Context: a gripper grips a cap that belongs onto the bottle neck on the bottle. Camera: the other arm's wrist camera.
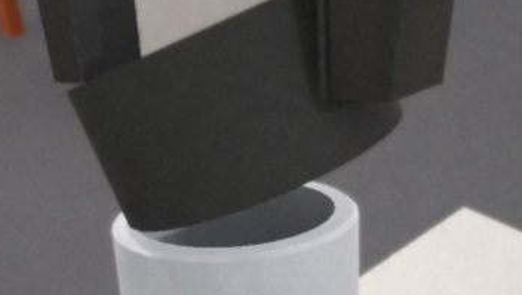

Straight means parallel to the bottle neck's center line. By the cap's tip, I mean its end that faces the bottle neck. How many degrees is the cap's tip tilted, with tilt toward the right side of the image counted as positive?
18°
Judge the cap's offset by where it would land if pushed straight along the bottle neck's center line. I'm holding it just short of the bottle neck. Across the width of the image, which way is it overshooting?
To the right.
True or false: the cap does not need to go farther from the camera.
False
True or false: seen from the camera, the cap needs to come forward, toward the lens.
False
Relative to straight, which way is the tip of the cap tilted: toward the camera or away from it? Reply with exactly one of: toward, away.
toward
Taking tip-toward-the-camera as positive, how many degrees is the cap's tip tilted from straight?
4 degrees
